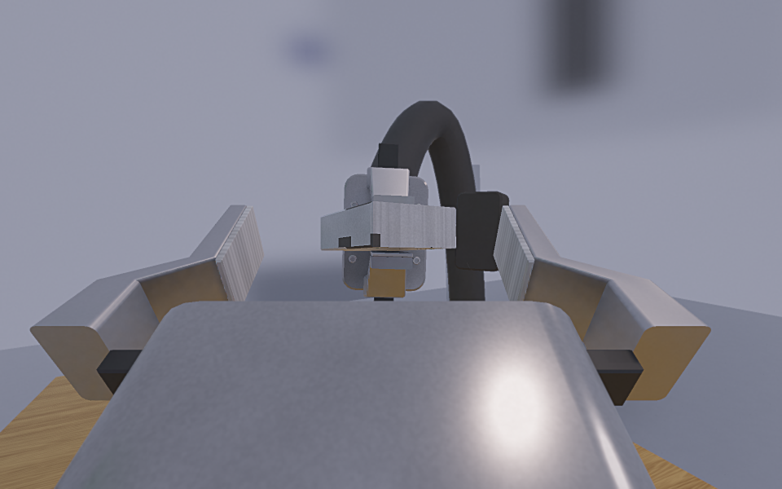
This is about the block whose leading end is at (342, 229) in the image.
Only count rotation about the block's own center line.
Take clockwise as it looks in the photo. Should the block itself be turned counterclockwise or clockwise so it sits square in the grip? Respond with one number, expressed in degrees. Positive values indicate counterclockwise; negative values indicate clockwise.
-4.1

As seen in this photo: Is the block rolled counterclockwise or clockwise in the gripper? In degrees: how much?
Counterclockwise, 4.1°

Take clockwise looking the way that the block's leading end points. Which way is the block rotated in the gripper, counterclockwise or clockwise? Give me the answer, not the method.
Clockwise

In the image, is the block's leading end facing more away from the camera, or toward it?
Toward
